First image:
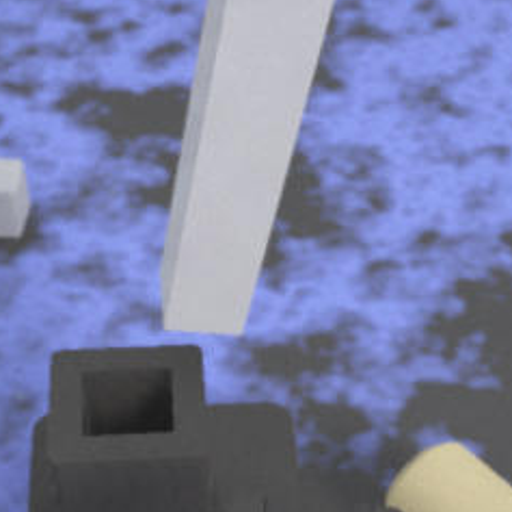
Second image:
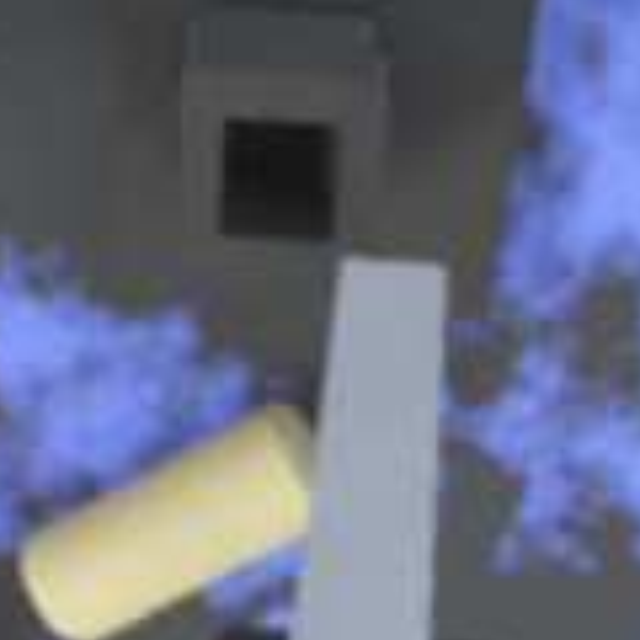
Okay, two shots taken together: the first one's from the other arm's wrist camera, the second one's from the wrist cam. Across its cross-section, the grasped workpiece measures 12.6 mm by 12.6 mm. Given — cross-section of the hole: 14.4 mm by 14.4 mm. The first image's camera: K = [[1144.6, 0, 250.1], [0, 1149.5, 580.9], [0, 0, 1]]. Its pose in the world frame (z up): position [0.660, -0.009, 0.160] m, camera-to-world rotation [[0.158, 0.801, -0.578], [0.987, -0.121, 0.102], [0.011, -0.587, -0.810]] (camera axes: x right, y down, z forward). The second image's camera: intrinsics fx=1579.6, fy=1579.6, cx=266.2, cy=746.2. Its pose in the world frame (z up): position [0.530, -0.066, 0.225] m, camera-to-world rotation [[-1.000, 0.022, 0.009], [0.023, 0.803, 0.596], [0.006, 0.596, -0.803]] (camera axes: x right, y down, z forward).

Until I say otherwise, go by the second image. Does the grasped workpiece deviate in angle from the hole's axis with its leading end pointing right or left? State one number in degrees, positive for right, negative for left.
7.5
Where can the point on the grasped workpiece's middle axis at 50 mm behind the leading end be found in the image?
[366, 562]
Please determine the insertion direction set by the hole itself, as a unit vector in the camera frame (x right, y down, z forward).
[-0.01, -0.60, 0.80]
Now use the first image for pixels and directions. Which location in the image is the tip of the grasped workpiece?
[199, 306]
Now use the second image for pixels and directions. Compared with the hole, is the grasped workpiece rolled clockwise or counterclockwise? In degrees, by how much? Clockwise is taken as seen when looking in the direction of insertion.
counterclockwise, 1.7°
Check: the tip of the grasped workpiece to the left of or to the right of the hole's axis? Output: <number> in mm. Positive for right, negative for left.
11.8
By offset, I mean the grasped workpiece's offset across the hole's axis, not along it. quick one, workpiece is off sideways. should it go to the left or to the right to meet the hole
to the left
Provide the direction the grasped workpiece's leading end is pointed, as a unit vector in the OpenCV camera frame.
[0.10, -0.72, 0.68]
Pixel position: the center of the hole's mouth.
[279, 181]
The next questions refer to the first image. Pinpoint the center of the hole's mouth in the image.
[127, 401]
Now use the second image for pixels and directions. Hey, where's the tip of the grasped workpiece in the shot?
[390, 304]
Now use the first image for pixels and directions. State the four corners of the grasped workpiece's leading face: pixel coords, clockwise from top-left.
[164, 279], [229, 284], [235, 334], [168, 330]
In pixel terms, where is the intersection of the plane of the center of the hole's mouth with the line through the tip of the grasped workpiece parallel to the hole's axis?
[200, 334]
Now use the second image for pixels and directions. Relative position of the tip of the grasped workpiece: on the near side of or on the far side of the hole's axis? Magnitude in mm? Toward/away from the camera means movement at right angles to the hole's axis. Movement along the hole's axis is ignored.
far side, 15.1 mm
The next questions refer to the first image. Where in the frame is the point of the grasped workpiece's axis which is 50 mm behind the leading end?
[262, 26]
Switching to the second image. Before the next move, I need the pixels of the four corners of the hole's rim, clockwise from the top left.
[223, 117], [343, 124], [332, 243], [217, 236]
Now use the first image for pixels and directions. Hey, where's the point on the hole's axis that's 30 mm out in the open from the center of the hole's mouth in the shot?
[111, 245]
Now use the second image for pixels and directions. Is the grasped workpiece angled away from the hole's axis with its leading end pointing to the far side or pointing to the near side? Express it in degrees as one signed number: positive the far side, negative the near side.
-9.0
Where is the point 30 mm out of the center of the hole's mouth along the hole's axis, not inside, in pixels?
[282, 268]
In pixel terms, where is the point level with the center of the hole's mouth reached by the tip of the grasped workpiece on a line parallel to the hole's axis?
[387, 287]
